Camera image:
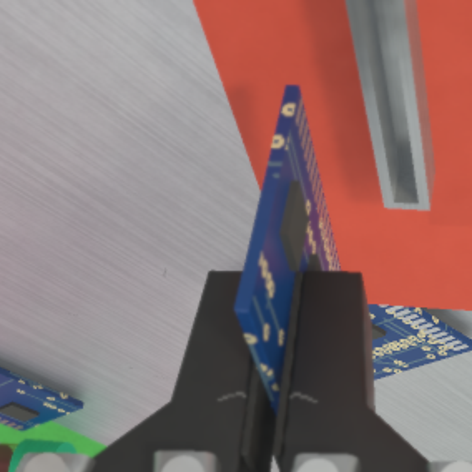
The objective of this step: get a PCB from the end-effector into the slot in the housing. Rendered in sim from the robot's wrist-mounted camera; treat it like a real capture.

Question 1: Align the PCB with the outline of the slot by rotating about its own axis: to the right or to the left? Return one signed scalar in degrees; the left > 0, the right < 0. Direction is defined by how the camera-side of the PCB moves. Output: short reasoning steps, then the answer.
Across its leading end, its midline runs from (312, 195) to (325, 196)
Matched to the slot, that would run from (312, 195) to (325, 196)
So it's rolled about 0°
Final answer: 0
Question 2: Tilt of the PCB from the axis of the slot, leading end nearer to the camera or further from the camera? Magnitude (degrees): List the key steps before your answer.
If it were straight, the PCB would be seen about 58° from end-on
It's seen about 54° from end-on
Its tail end leans 58 - 54 = 4° nearer to the camera, so its leading end points further from the camera
Final answer: further, 4°
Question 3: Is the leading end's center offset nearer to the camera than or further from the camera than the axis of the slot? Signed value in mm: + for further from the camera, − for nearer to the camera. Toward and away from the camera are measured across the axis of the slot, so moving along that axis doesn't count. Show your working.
Leading end at (319, 195), slot at (390, 101)
Gap along the axis ≈ 3.4 mm
Pushed straight in, it lands at (322, 173)
Its miss has a component of 83.6 px further from the camera
Scale that way ≈ 4.87 px/mm
Offset = 83.6 / 4.87 = 17.2 mm
Final answer: 17.2
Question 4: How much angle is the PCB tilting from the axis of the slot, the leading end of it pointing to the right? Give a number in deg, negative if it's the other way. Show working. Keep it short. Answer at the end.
Leading end at (319, 195)
30 mm back along its center line: (276, 400)
If it were straight, that would be at (282, 409)
The difference has a component of 6.2 px to the left
At about 8.46 px/mm, that's 6.2 / 8.46 = 0.7 mm
Its tail end leans asin(0.7 / 30) = 1° that way, so its leading end points to the right
Final answer: 1
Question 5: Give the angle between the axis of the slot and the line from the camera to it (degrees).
53°
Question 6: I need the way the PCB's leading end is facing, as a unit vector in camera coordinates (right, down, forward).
[0.13, -0.90, 0.40]
